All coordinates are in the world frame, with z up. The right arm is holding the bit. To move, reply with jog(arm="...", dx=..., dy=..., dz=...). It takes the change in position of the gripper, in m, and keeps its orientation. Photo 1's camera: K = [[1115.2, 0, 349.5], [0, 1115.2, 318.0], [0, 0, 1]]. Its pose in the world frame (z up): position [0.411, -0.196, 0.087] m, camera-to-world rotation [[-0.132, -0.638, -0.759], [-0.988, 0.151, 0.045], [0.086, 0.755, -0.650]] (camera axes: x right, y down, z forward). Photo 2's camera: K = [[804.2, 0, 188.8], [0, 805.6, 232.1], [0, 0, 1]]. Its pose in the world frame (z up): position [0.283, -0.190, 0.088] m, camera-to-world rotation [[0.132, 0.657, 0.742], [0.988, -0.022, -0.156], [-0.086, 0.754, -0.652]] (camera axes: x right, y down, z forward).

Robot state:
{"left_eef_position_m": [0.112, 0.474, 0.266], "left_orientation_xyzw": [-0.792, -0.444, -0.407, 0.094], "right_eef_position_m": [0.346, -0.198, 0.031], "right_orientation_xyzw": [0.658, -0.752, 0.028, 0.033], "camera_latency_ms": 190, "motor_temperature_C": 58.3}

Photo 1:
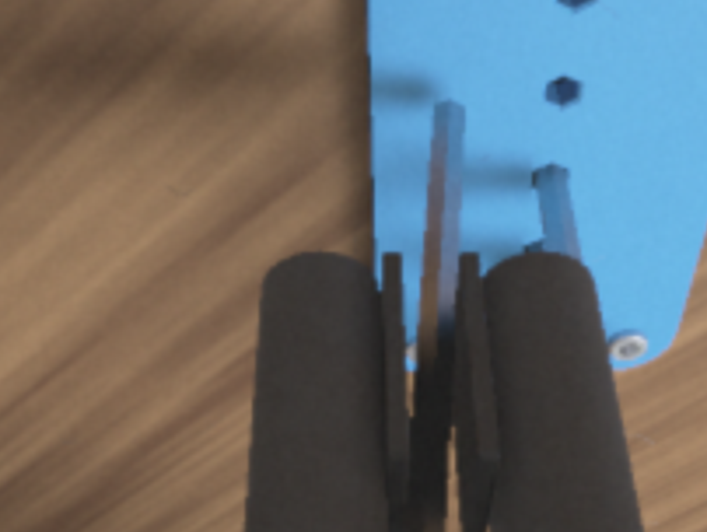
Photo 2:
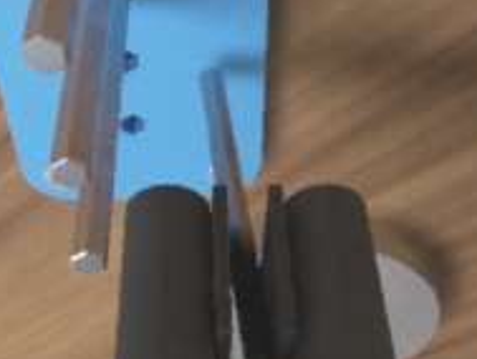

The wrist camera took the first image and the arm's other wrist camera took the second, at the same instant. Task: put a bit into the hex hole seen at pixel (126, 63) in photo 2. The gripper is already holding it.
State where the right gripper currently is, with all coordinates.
[0.346, -0.198, 0.031]
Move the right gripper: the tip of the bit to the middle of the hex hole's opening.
jog(arm="right", dx=-0.001, dy=-0.011, dz=-0.002)
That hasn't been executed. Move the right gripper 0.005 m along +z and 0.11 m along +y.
jog(arm="right", dx=0.000, dy=0.110, dz=0.005)
